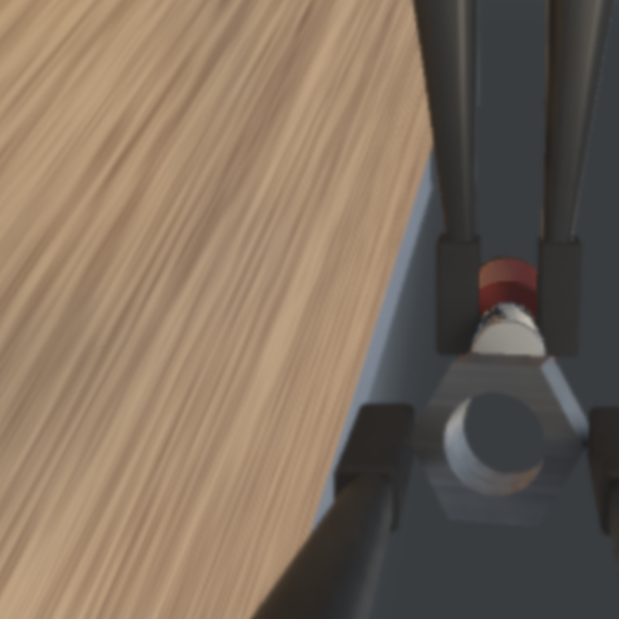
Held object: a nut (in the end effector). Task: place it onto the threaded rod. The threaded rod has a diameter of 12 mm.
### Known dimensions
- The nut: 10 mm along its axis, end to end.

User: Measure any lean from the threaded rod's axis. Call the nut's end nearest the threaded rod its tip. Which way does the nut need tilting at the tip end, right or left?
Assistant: Left
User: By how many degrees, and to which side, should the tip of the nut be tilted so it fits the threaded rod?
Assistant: 10.4° to the left
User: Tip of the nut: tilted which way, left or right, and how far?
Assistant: 10.4° to the right
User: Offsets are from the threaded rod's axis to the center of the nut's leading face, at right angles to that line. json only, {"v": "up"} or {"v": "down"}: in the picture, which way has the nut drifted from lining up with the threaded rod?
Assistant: {"v": "down"}
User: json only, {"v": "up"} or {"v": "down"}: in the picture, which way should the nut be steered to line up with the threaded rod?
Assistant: {"v": "up"}
